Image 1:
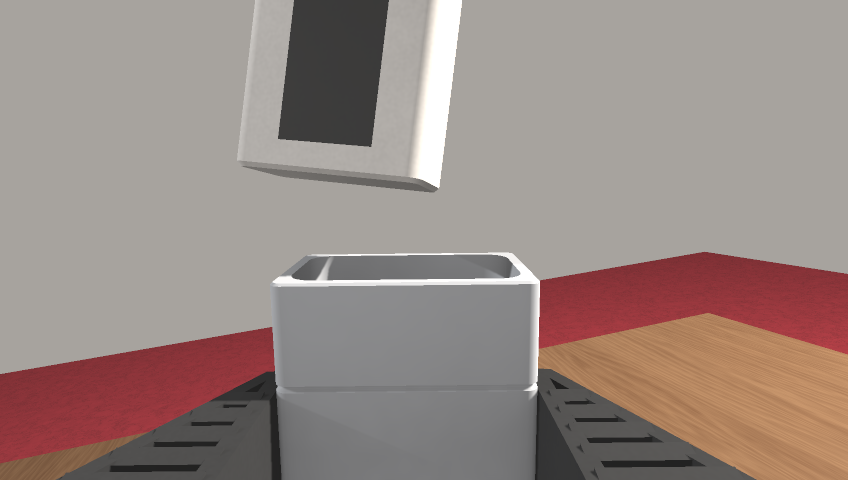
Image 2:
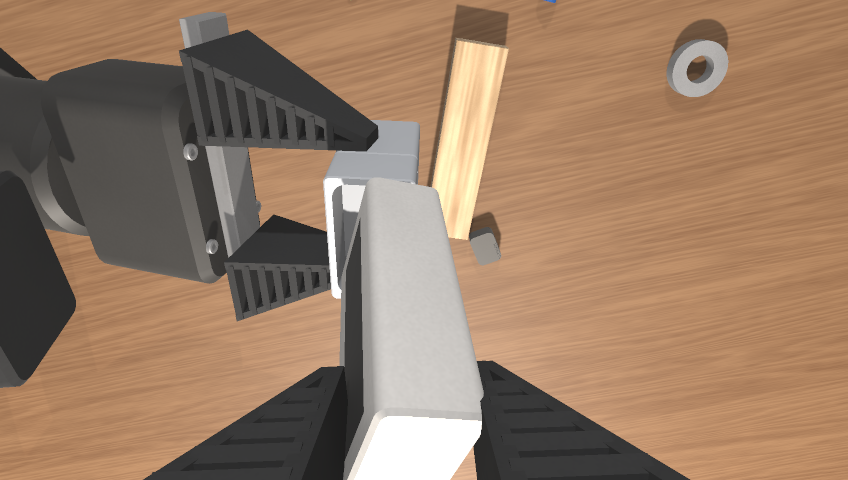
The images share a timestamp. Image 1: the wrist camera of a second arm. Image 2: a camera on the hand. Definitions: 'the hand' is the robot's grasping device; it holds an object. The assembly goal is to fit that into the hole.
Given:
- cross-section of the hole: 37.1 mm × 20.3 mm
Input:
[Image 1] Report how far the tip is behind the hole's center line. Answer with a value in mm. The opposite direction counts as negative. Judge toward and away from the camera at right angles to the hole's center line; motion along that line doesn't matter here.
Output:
7.2

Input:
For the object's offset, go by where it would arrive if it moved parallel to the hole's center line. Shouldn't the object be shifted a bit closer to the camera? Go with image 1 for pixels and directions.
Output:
Yes

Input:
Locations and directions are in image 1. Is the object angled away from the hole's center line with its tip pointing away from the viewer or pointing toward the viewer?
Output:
Toward

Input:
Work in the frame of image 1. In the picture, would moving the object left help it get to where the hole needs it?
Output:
No

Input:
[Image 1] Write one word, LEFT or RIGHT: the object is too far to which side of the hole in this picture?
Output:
LEFT

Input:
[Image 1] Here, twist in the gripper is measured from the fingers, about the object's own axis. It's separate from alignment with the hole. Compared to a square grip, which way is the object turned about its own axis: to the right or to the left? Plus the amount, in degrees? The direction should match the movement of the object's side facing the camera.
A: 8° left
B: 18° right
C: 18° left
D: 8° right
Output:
C

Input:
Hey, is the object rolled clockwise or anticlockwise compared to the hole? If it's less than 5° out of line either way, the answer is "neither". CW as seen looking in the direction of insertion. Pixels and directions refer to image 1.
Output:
Clockwise

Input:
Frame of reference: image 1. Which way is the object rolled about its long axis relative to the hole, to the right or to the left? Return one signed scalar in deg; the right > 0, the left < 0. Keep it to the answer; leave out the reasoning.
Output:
-14

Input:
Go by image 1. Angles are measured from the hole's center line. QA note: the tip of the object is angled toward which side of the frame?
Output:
Left

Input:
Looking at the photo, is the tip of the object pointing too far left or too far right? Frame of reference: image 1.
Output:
It's pointing too far left.

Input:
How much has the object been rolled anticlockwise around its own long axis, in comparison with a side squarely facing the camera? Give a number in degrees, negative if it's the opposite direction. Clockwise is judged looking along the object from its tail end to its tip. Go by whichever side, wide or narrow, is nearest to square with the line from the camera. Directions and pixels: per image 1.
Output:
-24

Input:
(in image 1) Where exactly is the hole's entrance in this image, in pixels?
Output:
(407, 265)

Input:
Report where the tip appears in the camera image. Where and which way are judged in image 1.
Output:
(340, 179)

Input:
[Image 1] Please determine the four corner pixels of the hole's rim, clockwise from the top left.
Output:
(284, 280), (313, 256), (504, 254), (525, 278)

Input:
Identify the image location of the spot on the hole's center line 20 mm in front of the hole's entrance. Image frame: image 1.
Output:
(405, 149)

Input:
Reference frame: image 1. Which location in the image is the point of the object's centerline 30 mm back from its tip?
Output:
(360, 14)

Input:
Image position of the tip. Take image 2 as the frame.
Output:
(387, 237)

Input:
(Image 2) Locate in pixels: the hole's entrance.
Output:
(370, 244)

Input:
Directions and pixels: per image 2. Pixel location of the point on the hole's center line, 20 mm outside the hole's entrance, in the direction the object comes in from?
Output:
(361, 287)

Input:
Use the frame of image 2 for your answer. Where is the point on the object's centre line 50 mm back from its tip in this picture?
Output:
(402, 424)

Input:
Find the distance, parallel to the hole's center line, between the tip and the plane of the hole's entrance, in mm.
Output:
14.9 mm

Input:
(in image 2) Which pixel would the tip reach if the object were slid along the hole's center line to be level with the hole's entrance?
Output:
(391, 208)

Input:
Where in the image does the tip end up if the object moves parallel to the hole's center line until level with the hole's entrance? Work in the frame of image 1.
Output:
(343, 260)

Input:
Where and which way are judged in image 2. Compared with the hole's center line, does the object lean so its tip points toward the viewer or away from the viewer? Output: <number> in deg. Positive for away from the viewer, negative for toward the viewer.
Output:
-6
